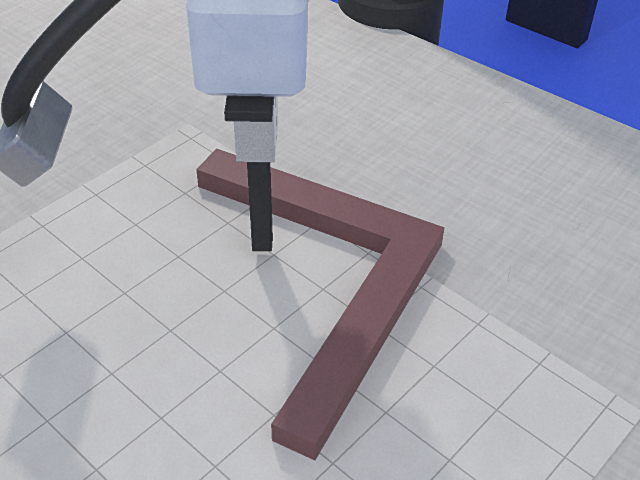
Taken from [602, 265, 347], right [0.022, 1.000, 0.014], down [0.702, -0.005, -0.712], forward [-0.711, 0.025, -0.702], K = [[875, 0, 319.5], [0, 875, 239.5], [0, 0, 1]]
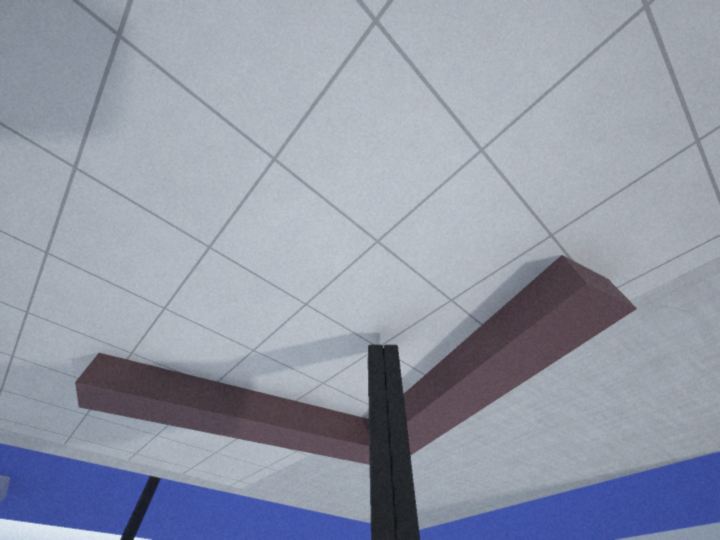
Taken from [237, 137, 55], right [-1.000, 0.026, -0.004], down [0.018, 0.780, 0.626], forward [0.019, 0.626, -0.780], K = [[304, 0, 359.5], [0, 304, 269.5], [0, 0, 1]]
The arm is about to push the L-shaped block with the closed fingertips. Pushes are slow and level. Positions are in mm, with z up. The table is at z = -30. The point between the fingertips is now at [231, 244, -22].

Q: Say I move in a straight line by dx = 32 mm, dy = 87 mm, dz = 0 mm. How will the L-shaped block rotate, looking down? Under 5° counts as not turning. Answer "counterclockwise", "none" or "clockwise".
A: none

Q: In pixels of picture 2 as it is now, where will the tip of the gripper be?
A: [325, 441]

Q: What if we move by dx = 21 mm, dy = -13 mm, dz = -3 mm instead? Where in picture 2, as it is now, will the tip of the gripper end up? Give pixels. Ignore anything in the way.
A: [330, 326]
